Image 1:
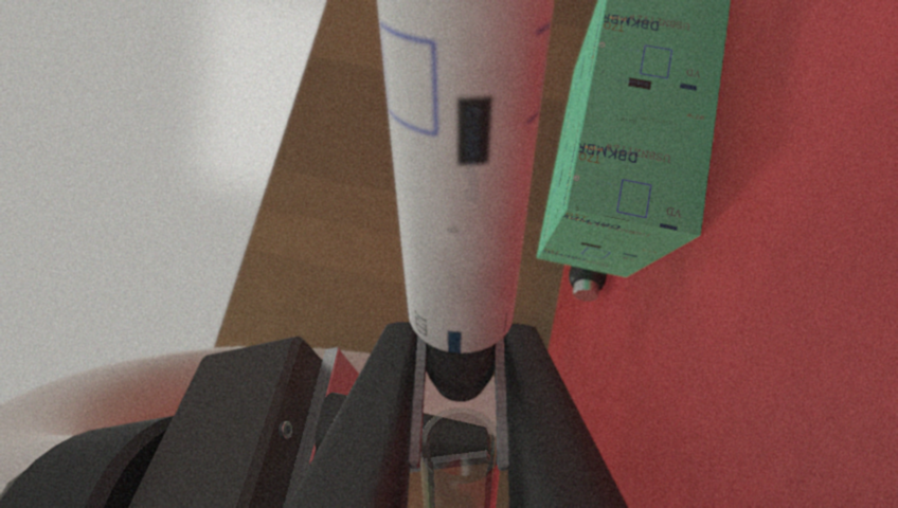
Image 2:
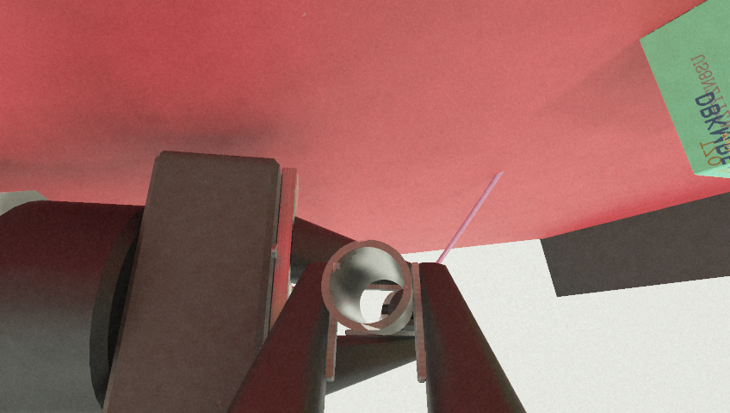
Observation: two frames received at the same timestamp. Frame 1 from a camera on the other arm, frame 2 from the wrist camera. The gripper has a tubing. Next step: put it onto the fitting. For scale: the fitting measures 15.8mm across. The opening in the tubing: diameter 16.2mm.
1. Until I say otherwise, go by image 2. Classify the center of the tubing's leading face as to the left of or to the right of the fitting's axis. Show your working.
Leading end at [383, 304], fitting at [411, 307]
Gap along the axis ≈ 11.2 mm
Pushed straight on, it lands at [383, 306]
Its miss has a component of 28.2 px left
Scale that way ≈ 2.79 px/mm
Offset = 28.2 / 2.79 = 10.1 mm
=> Left

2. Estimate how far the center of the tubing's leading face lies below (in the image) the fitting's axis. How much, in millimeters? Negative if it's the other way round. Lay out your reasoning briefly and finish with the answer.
Leading end at [383, 304], fitting at [411, 307]
Gap along the axis ≈ 11.2 mm
Pushed straight on, it lands at [383, 306]
Its miss has a component of 1.2 px toward the top of the picture
Scale that way ≈ 2.87 px/mm
Offset = 1.2 / 2.87 = 0.4 mm
=> -0.4

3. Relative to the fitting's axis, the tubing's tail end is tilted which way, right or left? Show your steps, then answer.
Leading end at [383, 304]
30 mm back along its center line: [374, 293]
If it were straight, that would be at [386, 293]
The difference has a component of 11.3 px left
At about 3.85 px/mm, that's 11.3 / 3.85 = 2.9 mm
Its tail end leans asin(2.9 / 30) = 6° that way, so its leading end points right
=> Left
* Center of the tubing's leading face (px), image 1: [460, 442]
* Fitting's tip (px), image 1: [460, 378]
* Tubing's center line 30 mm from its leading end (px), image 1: [459, 503]
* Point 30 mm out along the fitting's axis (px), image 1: [459, 438]
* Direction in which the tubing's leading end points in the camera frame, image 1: [0.00, -0.80, -0.60]
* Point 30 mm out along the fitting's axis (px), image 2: [420, 299]
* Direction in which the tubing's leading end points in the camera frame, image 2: [0.12, 0.33, 0.94]
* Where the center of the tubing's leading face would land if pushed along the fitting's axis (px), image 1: [461, 418]

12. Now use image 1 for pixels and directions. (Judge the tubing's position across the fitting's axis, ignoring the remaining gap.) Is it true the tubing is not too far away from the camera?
Yes
